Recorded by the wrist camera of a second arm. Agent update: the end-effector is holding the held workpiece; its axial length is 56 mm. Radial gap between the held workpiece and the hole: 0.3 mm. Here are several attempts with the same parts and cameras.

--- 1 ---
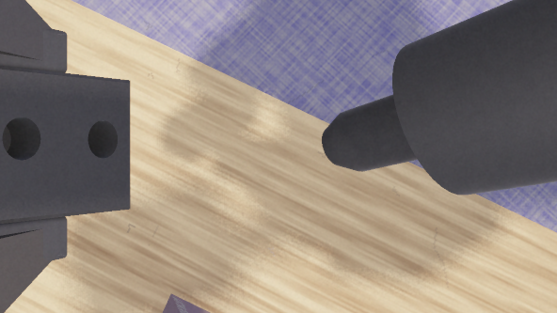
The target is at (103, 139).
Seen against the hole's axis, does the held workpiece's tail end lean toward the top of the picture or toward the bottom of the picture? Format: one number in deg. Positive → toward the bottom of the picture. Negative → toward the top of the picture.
-15
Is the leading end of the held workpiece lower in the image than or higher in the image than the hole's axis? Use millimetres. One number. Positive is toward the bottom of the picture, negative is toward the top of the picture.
+1.6

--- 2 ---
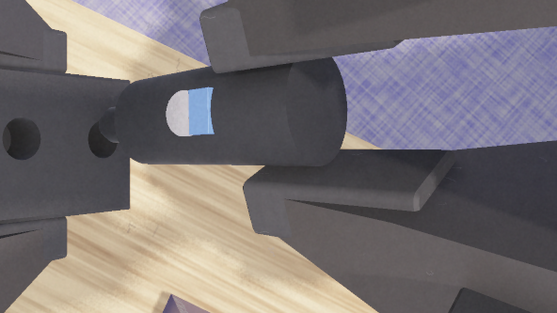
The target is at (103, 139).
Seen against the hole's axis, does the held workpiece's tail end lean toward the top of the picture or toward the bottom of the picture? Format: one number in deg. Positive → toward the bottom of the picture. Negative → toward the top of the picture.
-1
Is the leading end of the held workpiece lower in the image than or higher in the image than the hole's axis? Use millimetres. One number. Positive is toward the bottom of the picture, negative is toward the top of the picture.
-3.5

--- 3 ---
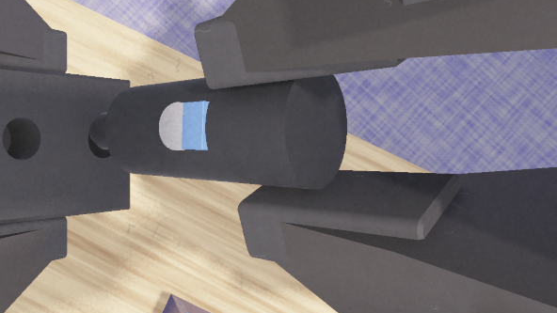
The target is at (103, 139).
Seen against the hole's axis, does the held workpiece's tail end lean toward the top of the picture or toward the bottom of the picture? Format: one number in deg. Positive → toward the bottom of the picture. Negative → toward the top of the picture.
+1
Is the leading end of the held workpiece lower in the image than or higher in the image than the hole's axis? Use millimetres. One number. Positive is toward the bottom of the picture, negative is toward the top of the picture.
-2.1

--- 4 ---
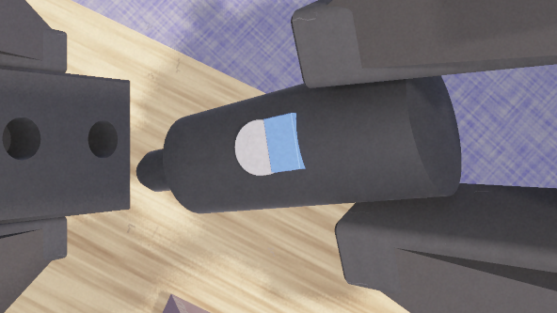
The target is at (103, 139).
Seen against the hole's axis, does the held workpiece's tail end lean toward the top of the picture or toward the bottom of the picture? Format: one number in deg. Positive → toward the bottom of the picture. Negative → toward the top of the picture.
-10
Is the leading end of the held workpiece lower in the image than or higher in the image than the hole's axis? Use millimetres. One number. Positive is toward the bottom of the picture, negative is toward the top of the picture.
+7.8

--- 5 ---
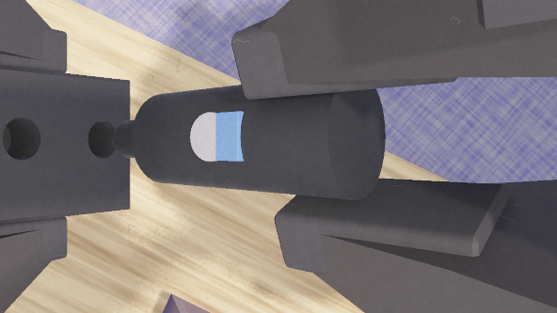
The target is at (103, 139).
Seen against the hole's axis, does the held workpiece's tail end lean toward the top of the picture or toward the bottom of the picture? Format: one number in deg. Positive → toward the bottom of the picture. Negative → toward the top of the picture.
0
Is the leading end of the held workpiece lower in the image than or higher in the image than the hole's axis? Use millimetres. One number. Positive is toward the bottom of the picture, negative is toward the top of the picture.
0.0

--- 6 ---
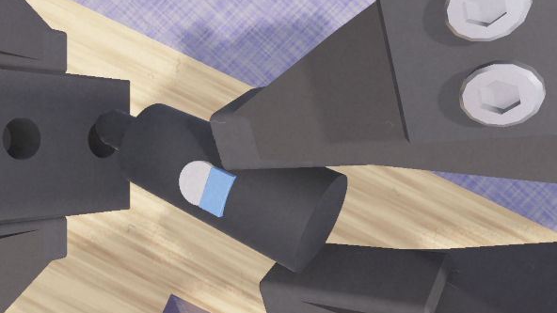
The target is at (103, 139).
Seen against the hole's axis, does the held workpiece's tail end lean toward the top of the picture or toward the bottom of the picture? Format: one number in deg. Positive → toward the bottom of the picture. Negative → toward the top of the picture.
+21
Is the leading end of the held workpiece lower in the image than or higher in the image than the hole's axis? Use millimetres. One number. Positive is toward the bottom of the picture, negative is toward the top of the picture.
-4.2

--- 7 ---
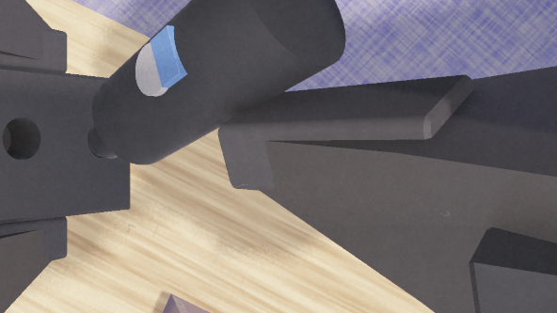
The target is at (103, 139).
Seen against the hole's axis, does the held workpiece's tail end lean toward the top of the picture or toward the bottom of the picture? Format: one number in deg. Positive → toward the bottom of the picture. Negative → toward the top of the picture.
-20
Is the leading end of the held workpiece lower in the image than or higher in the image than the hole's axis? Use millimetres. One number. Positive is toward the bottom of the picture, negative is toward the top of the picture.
+1.3

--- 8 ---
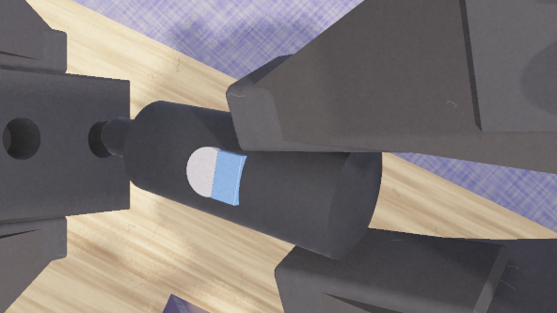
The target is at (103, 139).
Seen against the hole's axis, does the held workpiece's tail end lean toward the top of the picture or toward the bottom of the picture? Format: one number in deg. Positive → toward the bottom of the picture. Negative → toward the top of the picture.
+11
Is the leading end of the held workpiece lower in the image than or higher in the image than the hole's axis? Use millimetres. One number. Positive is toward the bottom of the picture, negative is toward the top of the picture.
-1.3
